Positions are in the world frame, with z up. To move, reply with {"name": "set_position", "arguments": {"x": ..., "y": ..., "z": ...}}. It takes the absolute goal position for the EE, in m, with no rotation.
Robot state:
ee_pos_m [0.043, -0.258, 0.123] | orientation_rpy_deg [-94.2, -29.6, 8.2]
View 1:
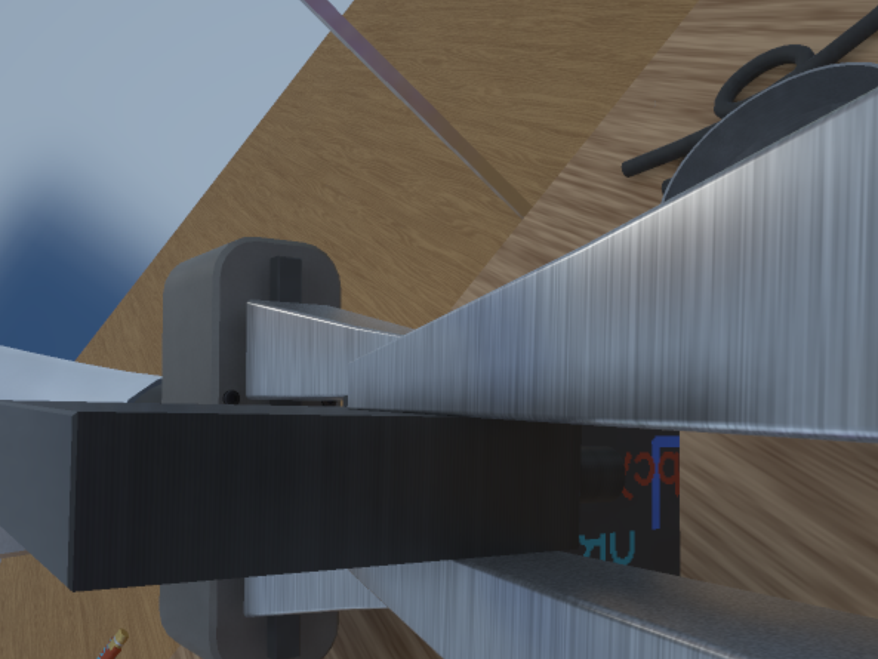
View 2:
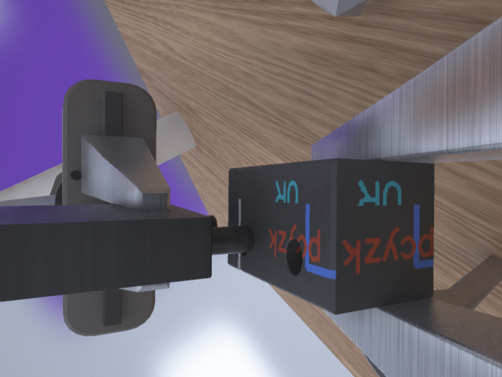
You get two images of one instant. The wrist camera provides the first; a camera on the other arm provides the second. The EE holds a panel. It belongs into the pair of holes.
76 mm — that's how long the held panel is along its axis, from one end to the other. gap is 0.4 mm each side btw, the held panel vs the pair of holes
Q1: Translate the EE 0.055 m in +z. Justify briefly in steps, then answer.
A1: Now at [0.043, -0.258, 0.123]
Move by [0.000, 0.000, 0.055]
x: 0.043 + 0.000 = 0.043
y: -0.258 + 0.000 = -0.258
z: 0.123 + 0.055 = 0.178
Final answer: {"name": "set_position", "arguments": {"x": 0.043, "y": -0.258, "z": 0.178}}
